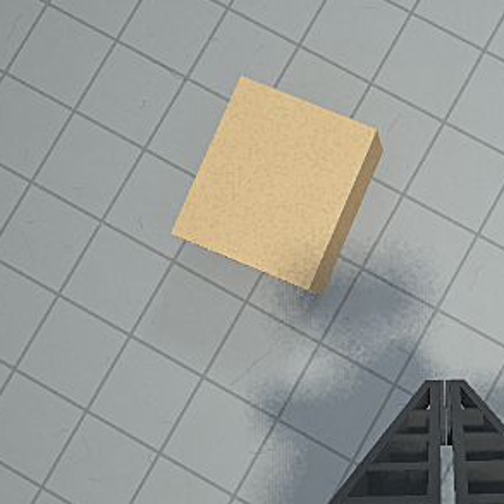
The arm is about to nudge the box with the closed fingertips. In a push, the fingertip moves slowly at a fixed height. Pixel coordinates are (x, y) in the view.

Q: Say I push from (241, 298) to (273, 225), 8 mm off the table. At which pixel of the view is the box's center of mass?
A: (282, 190)

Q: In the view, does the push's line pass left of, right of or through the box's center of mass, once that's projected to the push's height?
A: Through it

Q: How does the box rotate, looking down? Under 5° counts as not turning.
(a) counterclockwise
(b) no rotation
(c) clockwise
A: b
